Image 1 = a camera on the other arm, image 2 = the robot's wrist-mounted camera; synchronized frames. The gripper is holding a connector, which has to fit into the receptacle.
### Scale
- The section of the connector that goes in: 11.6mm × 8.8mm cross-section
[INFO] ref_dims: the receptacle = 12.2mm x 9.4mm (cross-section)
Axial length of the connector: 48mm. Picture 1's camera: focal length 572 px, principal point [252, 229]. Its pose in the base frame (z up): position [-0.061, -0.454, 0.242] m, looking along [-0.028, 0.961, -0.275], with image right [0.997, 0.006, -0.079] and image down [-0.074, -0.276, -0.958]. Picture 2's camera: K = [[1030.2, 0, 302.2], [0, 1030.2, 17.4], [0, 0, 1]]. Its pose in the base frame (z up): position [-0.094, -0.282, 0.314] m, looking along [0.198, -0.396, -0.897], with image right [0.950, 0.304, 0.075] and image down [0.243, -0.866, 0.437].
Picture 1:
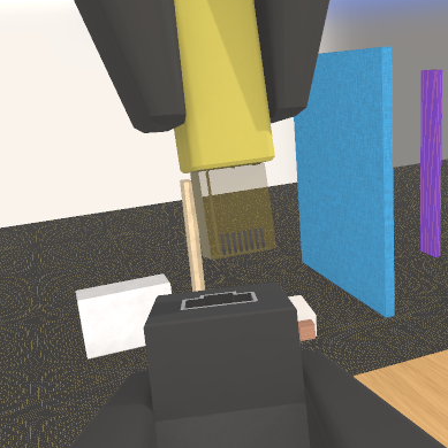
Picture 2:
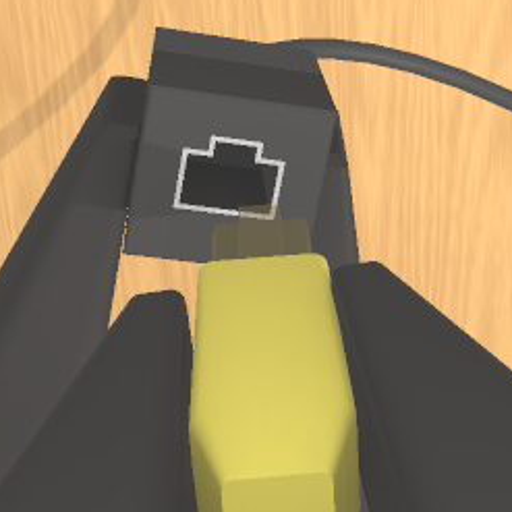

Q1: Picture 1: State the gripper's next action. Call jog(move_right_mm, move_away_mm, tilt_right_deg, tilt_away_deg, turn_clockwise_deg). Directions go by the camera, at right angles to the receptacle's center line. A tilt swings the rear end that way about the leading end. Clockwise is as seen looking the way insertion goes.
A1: jog(-4.5, 3.6, 2, 0, 14)
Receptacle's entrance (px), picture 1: [218, 300]
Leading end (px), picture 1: [239, 252]
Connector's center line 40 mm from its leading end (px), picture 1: [205, 19]
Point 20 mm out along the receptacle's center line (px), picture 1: [206, 190]
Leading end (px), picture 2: [261, 244]
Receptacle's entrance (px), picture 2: [229, 184]
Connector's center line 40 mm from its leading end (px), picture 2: [275, 455]
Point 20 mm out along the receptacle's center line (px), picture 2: [235, 257]
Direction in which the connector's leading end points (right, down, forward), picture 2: [-0.07, -0.25, 0.97]
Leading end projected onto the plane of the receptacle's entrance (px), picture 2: [257, 213]
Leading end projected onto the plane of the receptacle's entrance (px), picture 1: [244, 301]
